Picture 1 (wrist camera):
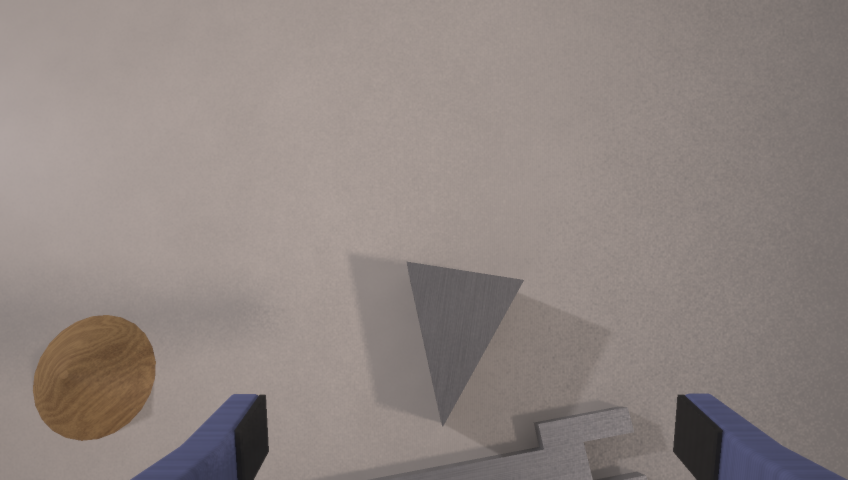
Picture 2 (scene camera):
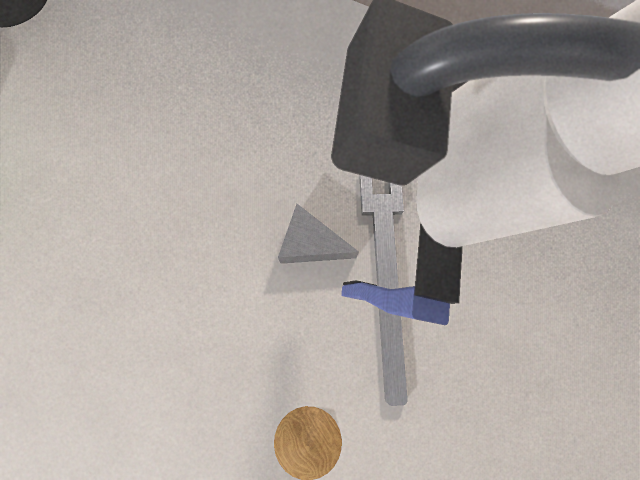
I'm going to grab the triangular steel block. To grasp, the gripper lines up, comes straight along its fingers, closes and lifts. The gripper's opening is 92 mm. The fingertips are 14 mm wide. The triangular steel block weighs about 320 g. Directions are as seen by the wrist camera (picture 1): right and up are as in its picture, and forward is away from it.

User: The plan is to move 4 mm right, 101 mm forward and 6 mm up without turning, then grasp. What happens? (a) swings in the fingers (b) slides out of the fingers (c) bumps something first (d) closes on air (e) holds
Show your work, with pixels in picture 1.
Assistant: Open fingertips: (349, 323) and (567, 323)
Their height above the table: 19 mm
Way in: clear.
The fingers overlap it by 11 mm from their tips.
Width at the pads: 37 mm
Once gripped, the pads press on it about 20° from head-on.
Weight: about 320 g
Center of mass: (456, 323)
The pads can hold that.
Answer: e
